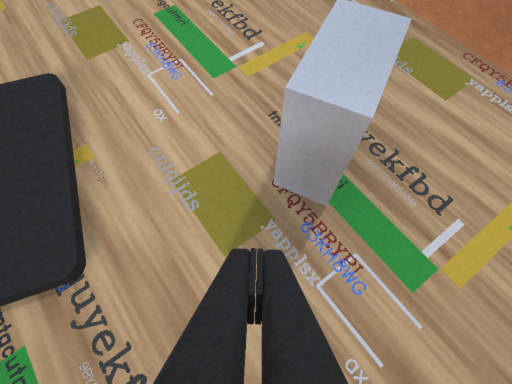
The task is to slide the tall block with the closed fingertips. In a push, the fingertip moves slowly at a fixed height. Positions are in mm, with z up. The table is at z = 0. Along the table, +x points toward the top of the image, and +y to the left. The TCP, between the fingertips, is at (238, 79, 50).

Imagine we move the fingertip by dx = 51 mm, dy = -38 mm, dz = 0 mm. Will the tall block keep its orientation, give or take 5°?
No.
